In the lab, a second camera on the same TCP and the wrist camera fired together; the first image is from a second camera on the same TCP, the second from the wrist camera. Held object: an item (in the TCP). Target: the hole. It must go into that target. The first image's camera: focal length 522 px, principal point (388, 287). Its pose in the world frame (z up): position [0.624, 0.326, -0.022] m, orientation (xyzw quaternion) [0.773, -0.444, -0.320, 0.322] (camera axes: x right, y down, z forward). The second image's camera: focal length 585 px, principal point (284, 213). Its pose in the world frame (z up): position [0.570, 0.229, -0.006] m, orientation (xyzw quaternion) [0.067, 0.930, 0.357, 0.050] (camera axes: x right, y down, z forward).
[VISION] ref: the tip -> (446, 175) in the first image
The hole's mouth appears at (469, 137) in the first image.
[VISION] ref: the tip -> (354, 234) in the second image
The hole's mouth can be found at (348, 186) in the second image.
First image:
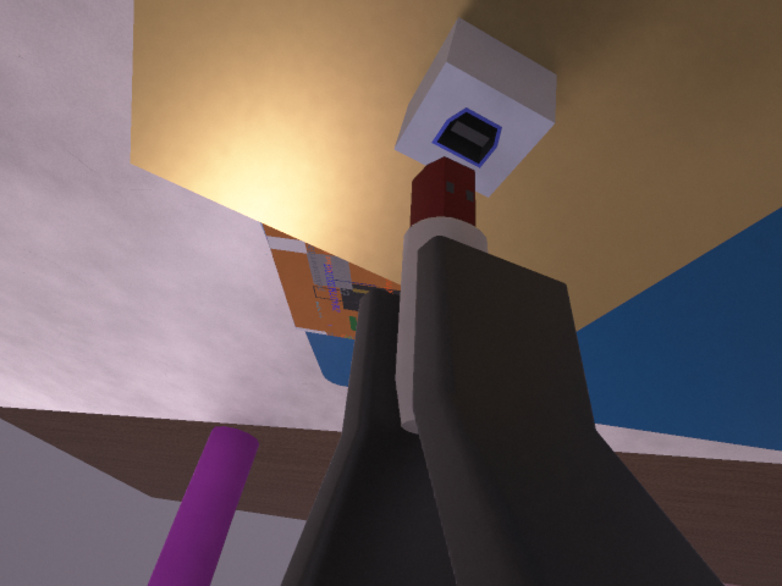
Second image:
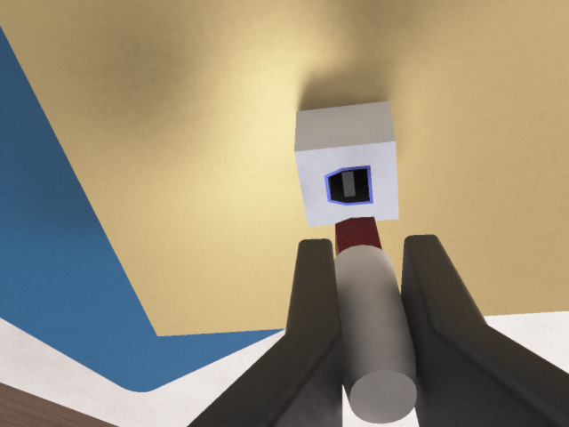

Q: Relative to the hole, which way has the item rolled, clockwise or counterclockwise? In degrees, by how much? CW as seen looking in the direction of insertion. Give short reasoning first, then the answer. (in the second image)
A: Across its tip, its midline runs from (334, 235) to (373, 234)
Matched to the hole, that would run from (335, 237) to (373, 232)
So it's rolled about 6° clockwise
=> Clockwise, 6 degrees

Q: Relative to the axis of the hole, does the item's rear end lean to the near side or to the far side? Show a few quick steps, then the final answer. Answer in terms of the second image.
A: Tip at (354, 234)
30 mm back along its center line: (374, 347)
If it were straight, that would be at (362, 373)
The difference has a component of 22.1 px to the near side
At about 3.85 px/mm, that's 22.1 / 3.85 = 5.7 mm
Its rear end leans asin(5.7 / 30) = 11° that way, so its tip points to the far side
=> Near side

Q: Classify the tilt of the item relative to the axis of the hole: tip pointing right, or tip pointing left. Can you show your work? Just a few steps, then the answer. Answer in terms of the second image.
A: Tip at (354, 234)
30 mm back along its center line: (374, 347)
If it were straight, that would be at (362, 373)
The difference has a component of 12.5 px right
At about 6.78 px/mm, that's 12.5 / 6.78 = 1.8 mm
Its rear end leans asin(1.8 / 30) = 3° that way, so its tip points left
=> Left

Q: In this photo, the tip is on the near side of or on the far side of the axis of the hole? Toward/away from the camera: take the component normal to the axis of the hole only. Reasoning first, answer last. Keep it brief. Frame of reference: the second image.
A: The second image: tip at (354, 234), hole at (348, 186)
The first image: tip at (446, 175), hole at (469, 137)
Let g be the gap along the axis, d the offset away from the second image's camera, and s the offset to the right in the second image
s ≈ 0.5 mm
In the second image it looks 9.1 mm out along the axis: 0.64 g + 0.77 d = 9.1
In the first image it looks 6.2 mm out along the axis: 0.59 g - 0.33 d + 0.73 s = 6.2
Solving: g = 11.3 mm, d = 2.5 mm
=> Far side
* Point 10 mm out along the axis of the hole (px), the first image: (462, 175)
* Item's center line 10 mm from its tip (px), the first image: (445, 227)
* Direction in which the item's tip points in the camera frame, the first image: [0.06, -0.87, 0.48]
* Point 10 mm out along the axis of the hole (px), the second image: (350, 220)
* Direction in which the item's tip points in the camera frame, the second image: [0.01, -0.51, 0.86]
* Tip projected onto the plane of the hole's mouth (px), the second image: (351, 196)
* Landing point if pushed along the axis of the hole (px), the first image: (455, 131)
